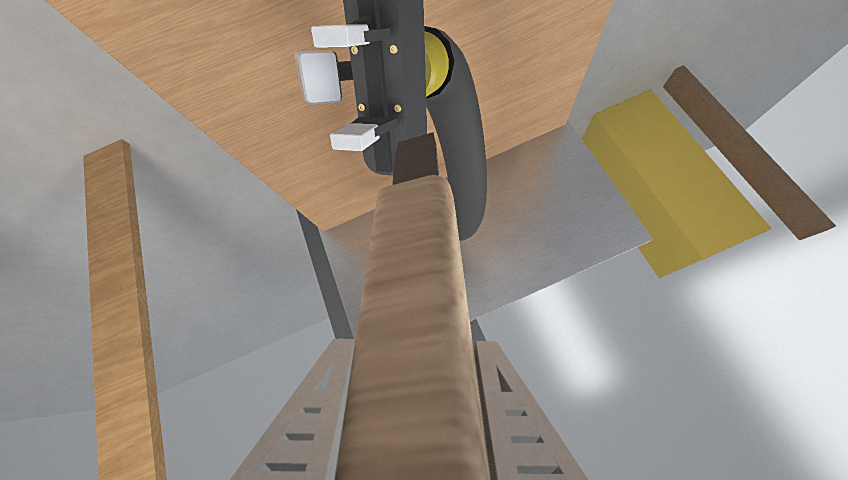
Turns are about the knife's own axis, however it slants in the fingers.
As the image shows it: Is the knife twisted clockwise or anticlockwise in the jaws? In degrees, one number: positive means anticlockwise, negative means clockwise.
18

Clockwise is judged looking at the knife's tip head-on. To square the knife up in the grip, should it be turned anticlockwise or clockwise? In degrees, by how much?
18° anticlockwise

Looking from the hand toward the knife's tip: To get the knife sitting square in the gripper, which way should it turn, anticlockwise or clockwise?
Clockwise

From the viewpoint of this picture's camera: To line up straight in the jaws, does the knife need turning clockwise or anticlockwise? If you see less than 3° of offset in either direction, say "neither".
Clockwise
